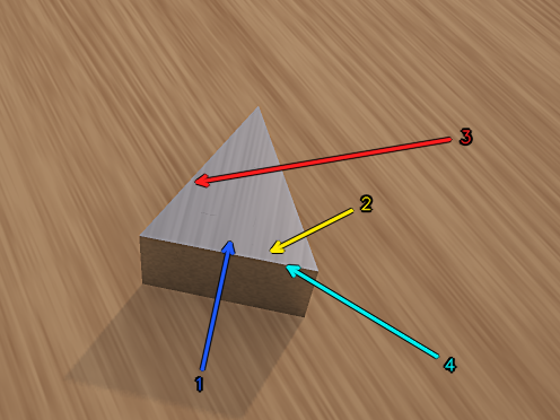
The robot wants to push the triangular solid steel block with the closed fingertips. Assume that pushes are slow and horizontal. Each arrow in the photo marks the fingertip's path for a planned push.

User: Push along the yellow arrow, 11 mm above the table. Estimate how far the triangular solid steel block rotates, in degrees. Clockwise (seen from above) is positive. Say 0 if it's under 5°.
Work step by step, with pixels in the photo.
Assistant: The push goes from (351, 210) to (272, 250).
In the photo, it goes mostly left.
The center of mass is at (235, 224).
The push's line passes below the center of mass.
Pushing left, below the center of mass, turns it clockwise.
Answer: 22
